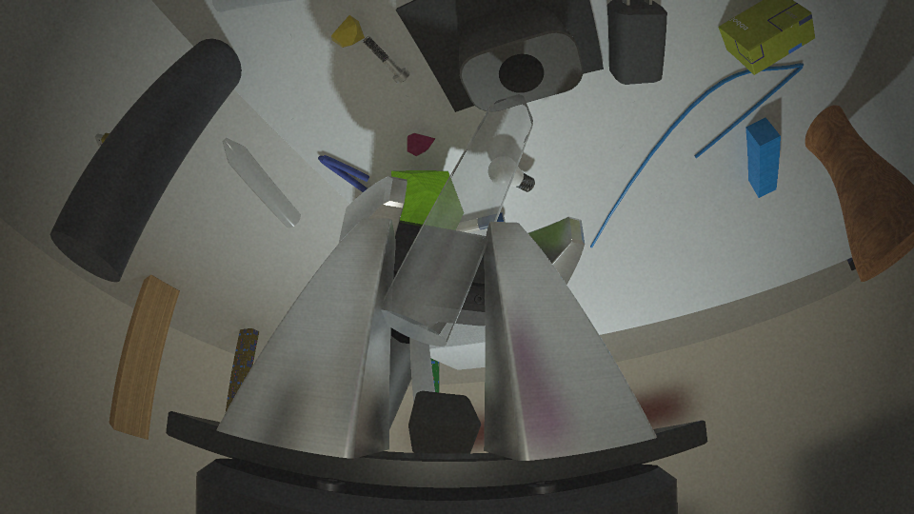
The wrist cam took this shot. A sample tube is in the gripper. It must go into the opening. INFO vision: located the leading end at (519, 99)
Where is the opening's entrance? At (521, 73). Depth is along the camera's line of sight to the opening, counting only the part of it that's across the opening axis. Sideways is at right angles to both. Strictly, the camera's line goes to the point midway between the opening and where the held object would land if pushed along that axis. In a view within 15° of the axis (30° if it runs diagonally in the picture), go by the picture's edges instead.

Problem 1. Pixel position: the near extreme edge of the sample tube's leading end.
(518, 94)
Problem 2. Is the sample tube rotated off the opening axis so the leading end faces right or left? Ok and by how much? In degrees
20° right
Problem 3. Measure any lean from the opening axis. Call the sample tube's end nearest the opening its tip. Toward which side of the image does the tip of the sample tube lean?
Right
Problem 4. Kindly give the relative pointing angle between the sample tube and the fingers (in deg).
21
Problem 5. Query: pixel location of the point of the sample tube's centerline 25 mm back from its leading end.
(503, 132)
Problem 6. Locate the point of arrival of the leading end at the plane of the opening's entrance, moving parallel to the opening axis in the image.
(516, 88)
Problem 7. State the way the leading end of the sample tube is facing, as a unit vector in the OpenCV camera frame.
[0.36, -0.79, 0.49]
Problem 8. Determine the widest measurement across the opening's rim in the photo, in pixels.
45
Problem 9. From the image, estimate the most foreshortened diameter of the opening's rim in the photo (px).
39
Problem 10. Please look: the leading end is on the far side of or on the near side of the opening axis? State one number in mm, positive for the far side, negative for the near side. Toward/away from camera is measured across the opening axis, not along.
6.2
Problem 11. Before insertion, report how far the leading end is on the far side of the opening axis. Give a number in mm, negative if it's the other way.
6.2
